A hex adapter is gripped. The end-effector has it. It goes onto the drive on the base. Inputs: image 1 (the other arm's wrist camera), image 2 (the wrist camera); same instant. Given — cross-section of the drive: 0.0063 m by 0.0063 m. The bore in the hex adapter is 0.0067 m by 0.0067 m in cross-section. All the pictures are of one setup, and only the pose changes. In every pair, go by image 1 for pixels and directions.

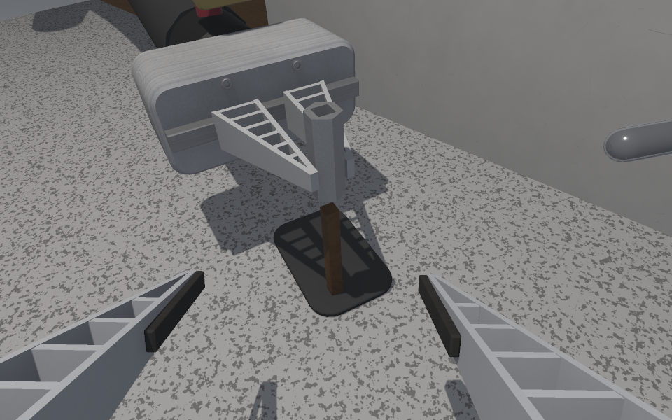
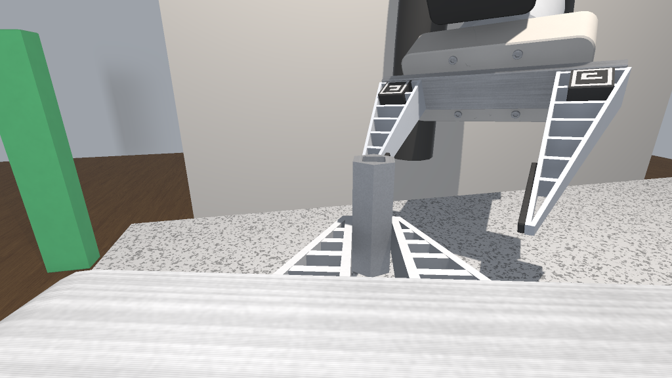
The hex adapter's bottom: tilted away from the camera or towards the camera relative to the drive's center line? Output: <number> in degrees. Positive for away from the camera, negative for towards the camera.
0
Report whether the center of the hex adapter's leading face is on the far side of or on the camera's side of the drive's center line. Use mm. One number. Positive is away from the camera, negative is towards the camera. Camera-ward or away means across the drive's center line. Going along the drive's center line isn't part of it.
0.2
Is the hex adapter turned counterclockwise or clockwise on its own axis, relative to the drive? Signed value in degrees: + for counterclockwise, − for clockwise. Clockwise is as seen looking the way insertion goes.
0

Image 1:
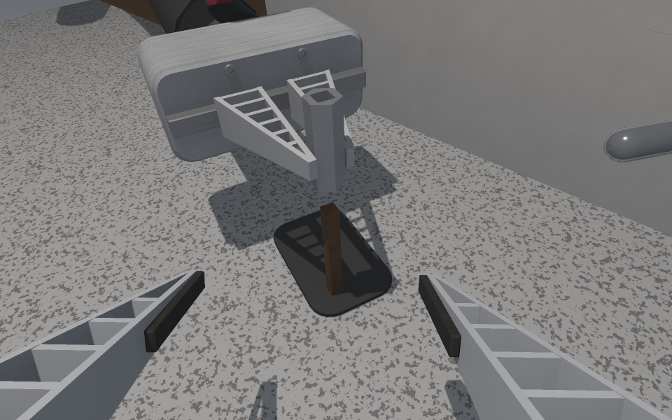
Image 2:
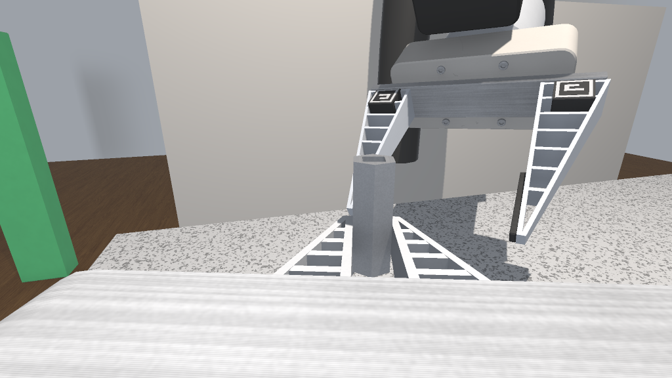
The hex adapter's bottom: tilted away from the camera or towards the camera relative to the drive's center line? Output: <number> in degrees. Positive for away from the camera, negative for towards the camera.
0
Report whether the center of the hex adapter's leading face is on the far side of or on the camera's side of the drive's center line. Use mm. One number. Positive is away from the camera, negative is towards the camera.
0.0
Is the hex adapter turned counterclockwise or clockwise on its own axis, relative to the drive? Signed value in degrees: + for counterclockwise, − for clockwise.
0
